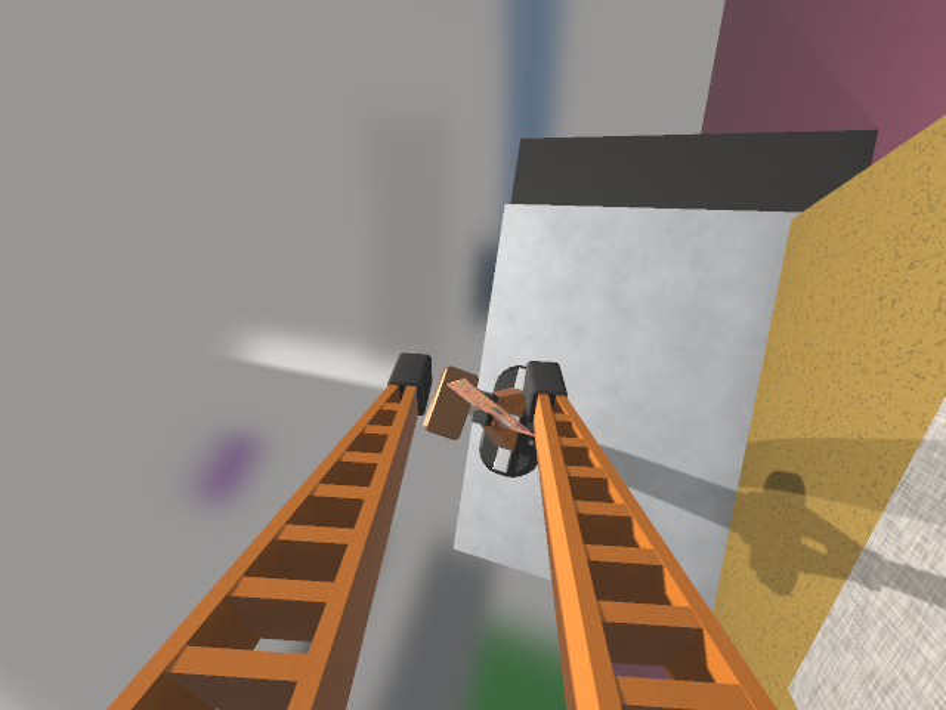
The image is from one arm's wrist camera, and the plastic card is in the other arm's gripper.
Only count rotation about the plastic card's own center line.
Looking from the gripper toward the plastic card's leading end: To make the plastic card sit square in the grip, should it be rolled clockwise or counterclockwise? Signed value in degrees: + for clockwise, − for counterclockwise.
+23
